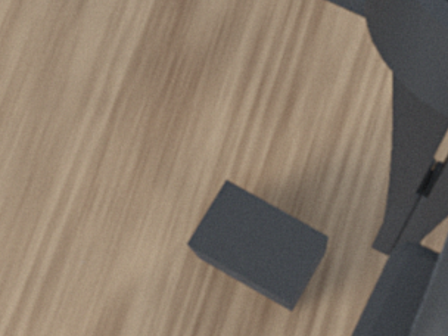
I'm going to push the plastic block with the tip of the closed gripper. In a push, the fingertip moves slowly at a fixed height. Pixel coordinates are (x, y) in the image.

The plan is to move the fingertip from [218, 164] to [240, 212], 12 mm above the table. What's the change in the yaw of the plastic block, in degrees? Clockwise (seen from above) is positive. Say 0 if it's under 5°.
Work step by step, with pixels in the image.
In the image, it goes mostly down.
The center of mass is at [260, 248].
The push's line passes through the center of mass.
Pushing down, through the center of mass, slides it with almost no turn.
Answer: 0
